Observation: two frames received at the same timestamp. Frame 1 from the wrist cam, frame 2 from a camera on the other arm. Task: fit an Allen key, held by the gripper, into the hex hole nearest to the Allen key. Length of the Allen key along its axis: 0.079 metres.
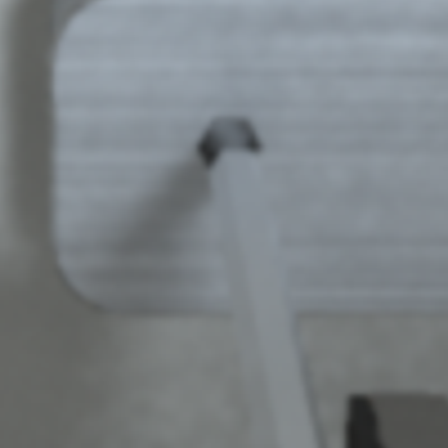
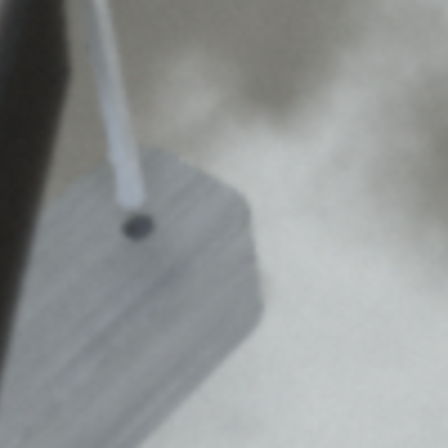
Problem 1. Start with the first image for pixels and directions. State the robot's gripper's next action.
It's lined up and straight, so guide it straight in.
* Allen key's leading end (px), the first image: [235, 170]
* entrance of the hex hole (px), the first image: [229, 147]
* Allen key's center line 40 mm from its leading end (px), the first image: [276, 373]
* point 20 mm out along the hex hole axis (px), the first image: [245, 231]
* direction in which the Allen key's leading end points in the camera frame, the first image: [0.00, -0.43, 0.90]
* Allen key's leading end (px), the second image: [132, 200]
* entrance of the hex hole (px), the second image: [138, 227]
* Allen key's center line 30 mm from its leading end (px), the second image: [103, 58]
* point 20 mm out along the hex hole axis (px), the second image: [120, 136]
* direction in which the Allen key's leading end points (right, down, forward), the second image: [0.06, 0.78, 0.62]
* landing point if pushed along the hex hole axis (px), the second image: [137, 227]
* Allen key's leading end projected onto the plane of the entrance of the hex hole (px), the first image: [231, 146]

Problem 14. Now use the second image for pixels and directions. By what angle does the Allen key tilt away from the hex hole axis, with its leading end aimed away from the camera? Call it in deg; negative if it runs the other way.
0
